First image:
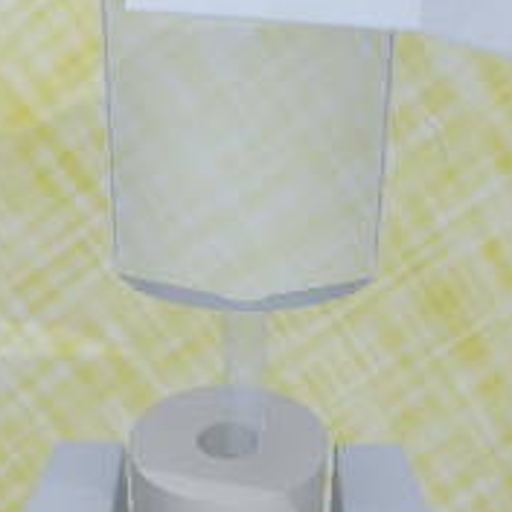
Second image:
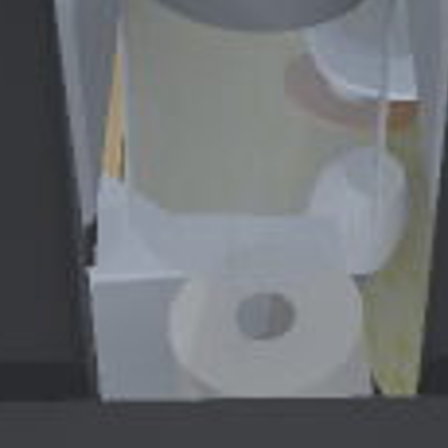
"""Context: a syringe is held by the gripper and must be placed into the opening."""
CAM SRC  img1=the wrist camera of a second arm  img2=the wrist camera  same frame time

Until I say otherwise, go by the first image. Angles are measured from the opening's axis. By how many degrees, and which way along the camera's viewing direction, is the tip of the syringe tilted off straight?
7° toward the camera

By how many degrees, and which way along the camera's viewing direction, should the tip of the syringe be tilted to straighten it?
7° away from the camera

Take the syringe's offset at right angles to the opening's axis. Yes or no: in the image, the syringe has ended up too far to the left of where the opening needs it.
No

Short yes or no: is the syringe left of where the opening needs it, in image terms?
No

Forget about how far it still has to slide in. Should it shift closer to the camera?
No

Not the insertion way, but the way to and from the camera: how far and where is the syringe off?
1.7 mm too close to the camera
